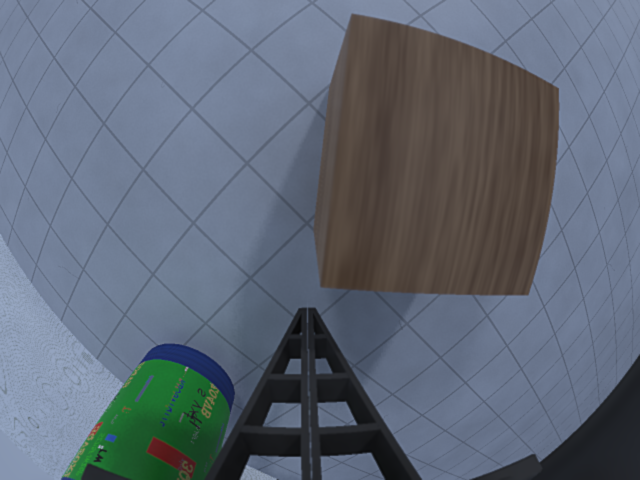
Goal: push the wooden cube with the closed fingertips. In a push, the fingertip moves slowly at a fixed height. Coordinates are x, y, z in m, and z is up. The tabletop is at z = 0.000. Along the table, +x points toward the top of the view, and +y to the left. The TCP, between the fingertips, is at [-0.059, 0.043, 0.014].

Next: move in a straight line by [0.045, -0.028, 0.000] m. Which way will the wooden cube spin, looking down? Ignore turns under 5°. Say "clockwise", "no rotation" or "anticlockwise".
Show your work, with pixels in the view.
The push goes from [307, 316] to [380, 204].
In the view, it goes mostly up.
The center of mass is at [419, 167]. Projected to the push's height, it's at [403, 166].
The push's line passes through the center of mass.
Pushing up, through the center of mass, slides it with almost no turn.
Answer: no rotation

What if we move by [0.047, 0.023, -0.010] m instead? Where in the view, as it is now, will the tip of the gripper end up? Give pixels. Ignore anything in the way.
[247, 197]
